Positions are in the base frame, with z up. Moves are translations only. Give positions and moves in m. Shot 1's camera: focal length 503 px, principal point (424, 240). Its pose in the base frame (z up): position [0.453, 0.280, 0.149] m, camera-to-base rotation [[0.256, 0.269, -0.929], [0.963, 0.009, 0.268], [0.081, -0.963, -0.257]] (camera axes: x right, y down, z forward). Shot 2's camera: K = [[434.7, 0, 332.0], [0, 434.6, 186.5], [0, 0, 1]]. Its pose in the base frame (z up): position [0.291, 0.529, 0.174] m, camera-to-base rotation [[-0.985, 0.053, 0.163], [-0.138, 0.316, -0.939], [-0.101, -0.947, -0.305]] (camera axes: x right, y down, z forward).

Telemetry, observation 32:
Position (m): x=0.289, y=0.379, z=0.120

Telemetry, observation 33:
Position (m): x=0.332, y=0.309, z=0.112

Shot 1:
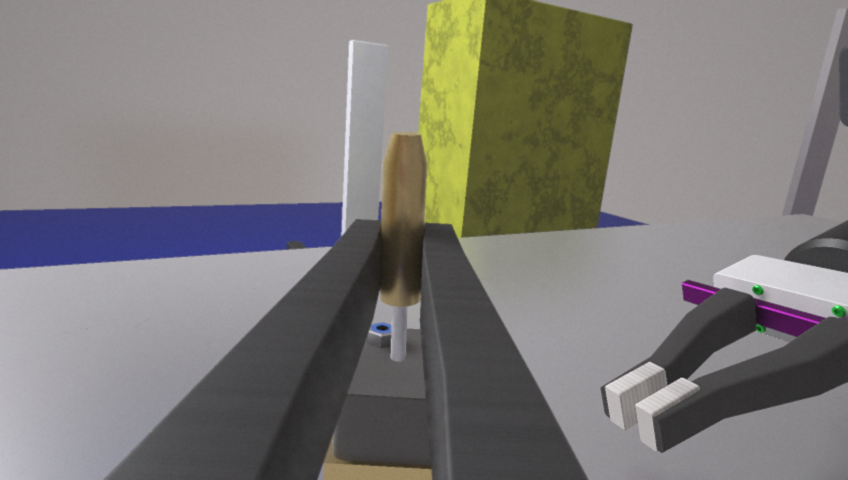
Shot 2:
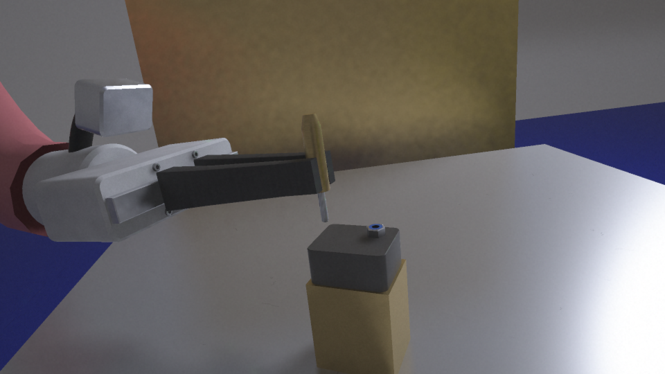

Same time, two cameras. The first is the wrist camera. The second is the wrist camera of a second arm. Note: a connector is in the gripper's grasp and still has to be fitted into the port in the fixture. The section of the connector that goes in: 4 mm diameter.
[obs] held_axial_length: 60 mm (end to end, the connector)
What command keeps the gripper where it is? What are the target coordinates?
x=0.332, y=0.309, z=0.112

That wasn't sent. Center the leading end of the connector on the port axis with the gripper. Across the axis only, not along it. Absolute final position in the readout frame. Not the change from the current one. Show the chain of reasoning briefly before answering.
Now at x=0.332, y=0.309, z=0.112
Move by x=-0.028, y=0.001, z=0.000
x: 0.332 - 0.028 = 0.304
y: 0.309 + 0.001 = 0.310
z: 0.112 + 0.000 = 0.112
=> x=0.304, y=0.310, z=0.112
